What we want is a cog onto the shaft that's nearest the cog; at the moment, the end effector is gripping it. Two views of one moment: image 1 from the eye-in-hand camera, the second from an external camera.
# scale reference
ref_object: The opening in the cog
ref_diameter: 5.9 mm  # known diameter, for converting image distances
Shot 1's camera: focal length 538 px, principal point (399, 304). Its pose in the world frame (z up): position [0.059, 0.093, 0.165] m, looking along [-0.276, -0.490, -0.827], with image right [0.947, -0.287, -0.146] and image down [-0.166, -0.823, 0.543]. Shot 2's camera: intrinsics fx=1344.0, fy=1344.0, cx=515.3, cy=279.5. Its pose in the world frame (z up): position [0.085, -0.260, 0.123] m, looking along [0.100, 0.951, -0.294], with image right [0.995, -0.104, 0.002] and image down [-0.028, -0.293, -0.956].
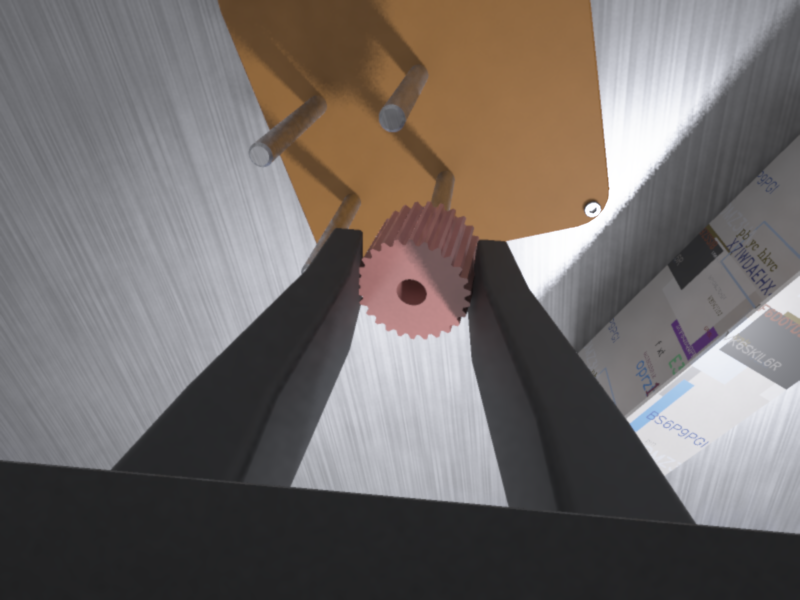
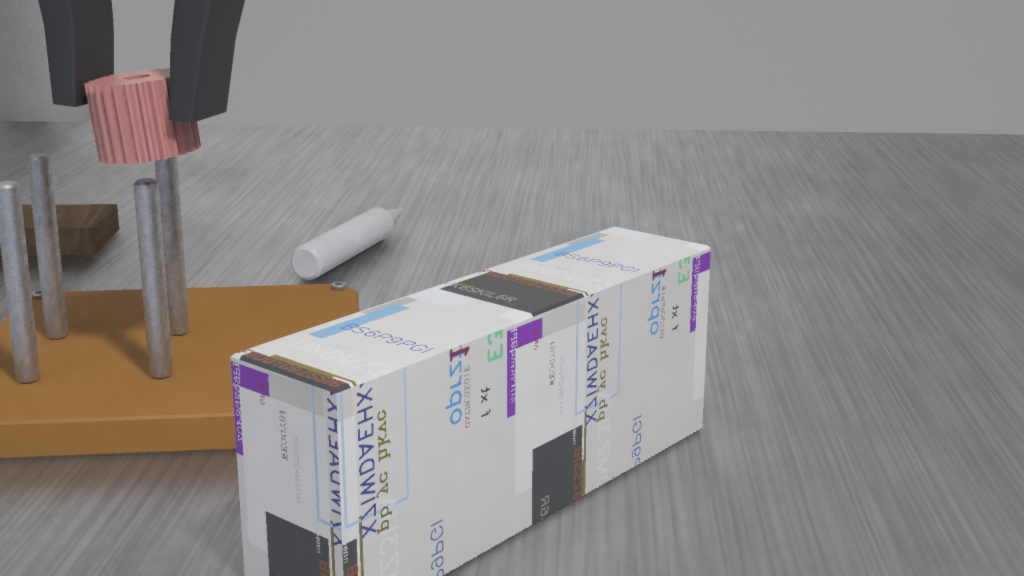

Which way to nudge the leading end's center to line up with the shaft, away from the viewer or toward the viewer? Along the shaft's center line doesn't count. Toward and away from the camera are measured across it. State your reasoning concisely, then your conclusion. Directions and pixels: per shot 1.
Shot 1: leading end at (428, 250), shaft at (430, 250)
Shot 2: leading end at (150, 152), shaft at (145, 180)
Let g be the gap along the axis, d the offset away from shot 1's camera, and s the offset to the right in shot 1
s ≈ -0.4 mm
In shot 1 it looks -0.1 mm out along the axis: 0.47 g + 0.88 d = -0.1
In shot 2 it looks 6.1 mm out along the axis: 0.98 g - 0.17 d - 0.13 s = 6.1
Solving: g = 5.6 mm, d = -3.1 mm
Answer: Away

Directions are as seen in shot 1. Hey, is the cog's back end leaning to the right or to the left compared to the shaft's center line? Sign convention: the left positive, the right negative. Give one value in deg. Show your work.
Leading end at (428, 250)
10 mm back along its center line: (419, 273)
If it were straight, that would be at (424, 273)
The difference has a component of 4.5 px to the left
At about 4.99 px/mm, that's 4.5 / 4.99 = 0.9 mm
Its back end leans asin(0.9 / 10) = 5° that way, so its leading end points to the right
Answer: +5

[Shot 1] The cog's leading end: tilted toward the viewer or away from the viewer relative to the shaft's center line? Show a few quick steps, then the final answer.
If it were straight, the cog would be seen about 28° from end-on
It's seen about 31° from end-on
Its back end leans 31 - 28 = 3° away from the viewer, so its leading end points toward the viewer
Answer: Toward

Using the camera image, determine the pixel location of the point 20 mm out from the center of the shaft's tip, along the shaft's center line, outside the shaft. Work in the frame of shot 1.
(420, 297)

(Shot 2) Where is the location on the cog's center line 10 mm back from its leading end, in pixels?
(142, 108)

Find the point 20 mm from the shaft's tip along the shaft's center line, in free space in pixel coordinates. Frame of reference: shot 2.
(138, 90)

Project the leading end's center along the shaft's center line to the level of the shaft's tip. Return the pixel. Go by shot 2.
(152, 177)

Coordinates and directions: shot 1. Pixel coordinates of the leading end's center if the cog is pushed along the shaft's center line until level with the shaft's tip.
(431, 238)

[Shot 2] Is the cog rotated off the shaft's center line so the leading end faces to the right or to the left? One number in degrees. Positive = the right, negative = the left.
+6

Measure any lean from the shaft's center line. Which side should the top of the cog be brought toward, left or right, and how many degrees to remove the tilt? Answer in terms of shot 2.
Right, 6°
